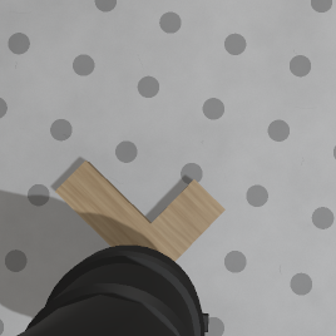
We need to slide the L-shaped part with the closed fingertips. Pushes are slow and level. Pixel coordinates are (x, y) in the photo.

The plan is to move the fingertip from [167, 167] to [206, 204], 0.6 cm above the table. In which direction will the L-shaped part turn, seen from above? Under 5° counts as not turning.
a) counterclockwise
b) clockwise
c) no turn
b
